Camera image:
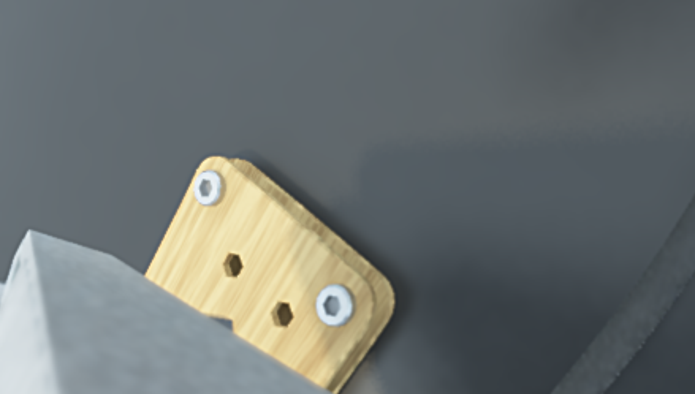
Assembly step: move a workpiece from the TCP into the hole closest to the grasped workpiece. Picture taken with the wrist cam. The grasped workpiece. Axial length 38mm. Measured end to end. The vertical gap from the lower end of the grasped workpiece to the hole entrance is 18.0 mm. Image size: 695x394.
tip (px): [226, 331]
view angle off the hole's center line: 38°
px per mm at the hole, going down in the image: 6.2
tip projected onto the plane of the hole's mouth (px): [302, 320]
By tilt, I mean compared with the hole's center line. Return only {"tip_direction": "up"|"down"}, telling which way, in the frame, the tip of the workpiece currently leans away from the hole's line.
{"tip_direction": "down"}
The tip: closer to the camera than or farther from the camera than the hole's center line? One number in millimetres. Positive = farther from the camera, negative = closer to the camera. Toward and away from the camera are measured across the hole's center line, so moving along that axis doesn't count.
-4
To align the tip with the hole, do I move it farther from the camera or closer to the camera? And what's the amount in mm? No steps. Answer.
farther, 4 mm
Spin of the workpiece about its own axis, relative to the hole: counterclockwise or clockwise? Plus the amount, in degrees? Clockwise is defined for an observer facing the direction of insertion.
clockwise, 6°
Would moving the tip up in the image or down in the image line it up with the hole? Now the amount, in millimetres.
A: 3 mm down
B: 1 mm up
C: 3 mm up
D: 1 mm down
B
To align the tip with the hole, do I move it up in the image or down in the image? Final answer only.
up
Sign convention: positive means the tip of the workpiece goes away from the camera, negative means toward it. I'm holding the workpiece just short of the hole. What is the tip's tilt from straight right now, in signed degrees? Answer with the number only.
-11
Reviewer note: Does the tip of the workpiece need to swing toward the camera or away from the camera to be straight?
The tip needs to swing 11° away from the camera.
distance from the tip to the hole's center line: 4 mm
